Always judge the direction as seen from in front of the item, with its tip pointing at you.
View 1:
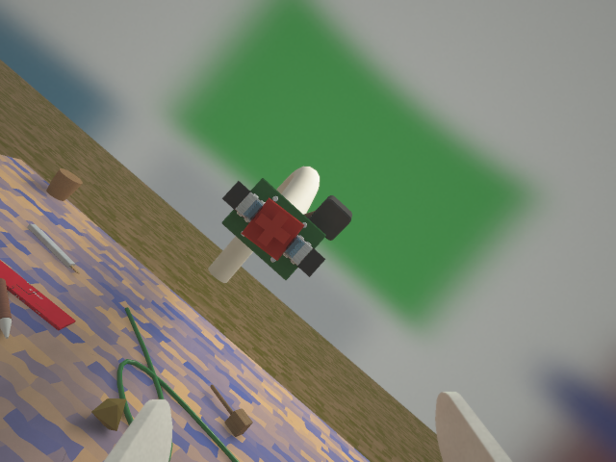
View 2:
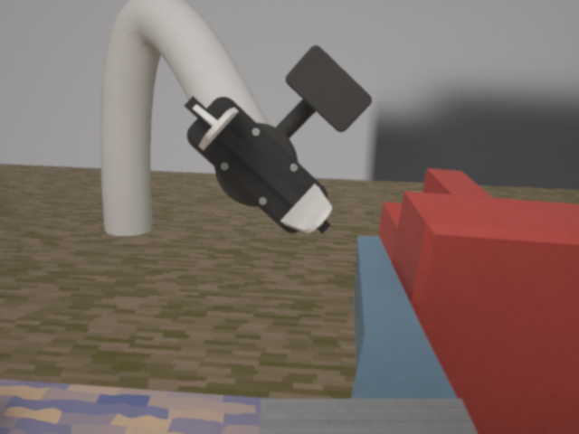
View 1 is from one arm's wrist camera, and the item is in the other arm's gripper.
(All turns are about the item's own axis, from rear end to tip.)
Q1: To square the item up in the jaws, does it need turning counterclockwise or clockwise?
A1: Clockwise

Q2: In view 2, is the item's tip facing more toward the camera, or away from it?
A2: Away
